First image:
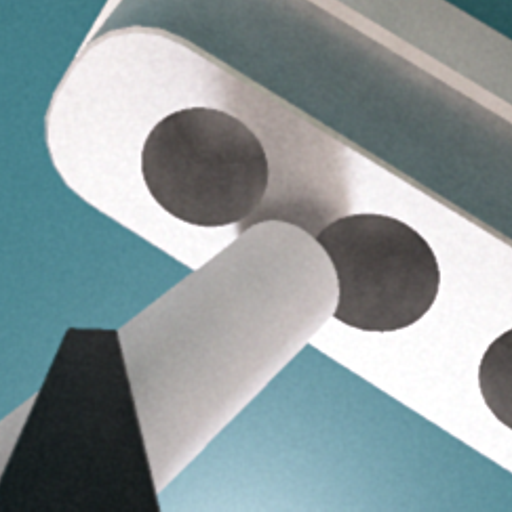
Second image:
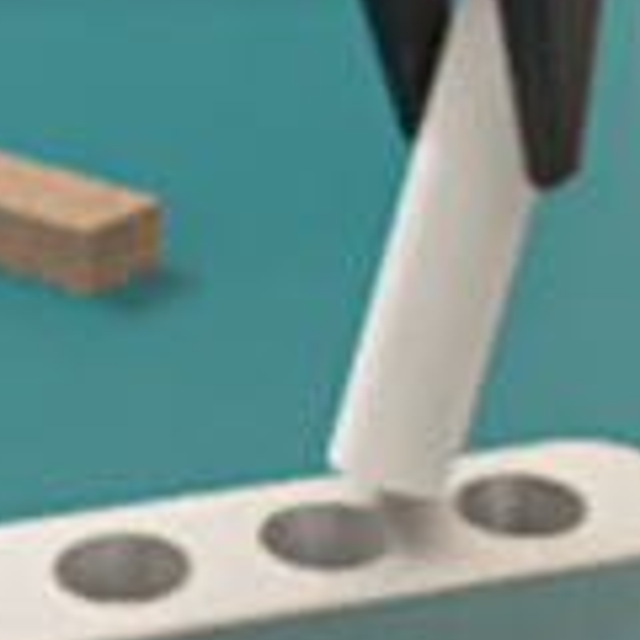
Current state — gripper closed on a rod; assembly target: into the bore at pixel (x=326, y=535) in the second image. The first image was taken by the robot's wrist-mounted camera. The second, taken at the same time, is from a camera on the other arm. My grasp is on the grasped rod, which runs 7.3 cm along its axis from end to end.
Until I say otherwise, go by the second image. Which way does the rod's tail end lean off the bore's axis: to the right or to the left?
Right
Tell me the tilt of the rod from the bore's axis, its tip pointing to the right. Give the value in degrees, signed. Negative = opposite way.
-15
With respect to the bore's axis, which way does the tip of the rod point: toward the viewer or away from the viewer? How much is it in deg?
Toward, 15°
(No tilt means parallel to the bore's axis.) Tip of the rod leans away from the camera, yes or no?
No
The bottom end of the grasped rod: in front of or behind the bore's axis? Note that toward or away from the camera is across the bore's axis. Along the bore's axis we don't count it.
Behind
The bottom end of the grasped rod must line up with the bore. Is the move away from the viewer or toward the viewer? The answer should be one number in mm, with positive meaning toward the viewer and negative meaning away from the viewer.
7.6
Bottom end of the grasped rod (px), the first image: (284, 277)
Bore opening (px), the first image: (372, 273)
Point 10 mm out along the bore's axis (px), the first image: (369, 317)
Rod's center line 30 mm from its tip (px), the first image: (149, 396)
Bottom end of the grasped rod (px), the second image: (387, 474)
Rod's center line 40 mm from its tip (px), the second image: (484, 140)
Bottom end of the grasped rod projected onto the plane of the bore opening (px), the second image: (386, 504)
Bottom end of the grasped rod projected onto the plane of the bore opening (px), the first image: (288, 261)
